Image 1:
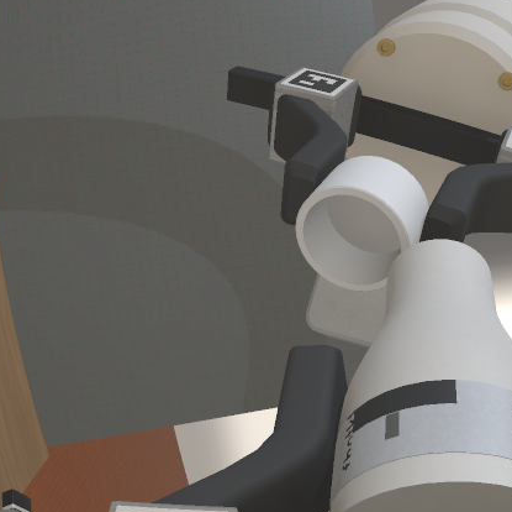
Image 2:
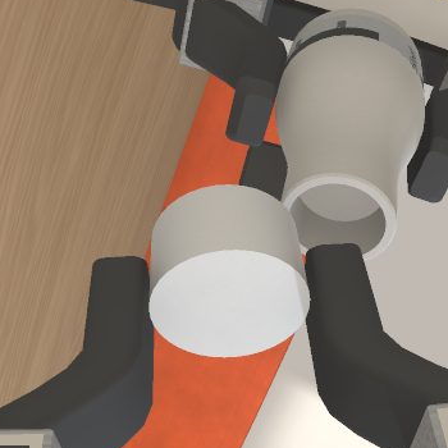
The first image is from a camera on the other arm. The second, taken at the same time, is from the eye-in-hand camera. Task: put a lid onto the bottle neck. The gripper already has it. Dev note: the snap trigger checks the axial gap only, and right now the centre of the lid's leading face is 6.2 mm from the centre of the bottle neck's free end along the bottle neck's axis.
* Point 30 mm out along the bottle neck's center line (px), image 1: (435, 202)
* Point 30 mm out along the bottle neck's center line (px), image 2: (316, 367)
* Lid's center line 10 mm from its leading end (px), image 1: (367, 217)
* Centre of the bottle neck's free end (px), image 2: (336, 223)
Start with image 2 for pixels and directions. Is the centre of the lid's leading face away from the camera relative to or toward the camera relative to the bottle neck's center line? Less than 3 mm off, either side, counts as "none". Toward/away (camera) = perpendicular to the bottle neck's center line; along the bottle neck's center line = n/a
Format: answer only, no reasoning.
Away
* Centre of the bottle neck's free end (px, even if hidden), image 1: (439, 281)
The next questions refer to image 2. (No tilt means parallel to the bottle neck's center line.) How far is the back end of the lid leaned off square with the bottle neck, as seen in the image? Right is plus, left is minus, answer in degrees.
15°
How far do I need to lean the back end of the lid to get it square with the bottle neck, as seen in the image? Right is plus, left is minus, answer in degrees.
-15°
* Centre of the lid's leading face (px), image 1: (350, 241)
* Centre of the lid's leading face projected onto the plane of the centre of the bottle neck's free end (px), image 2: (232, 217)
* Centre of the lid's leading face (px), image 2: (224, 241)
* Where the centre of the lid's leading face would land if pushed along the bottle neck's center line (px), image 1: (347, 260)
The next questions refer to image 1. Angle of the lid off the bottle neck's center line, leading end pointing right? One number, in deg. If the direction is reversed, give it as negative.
-15
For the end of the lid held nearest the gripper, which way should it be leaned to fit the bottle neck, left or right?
left
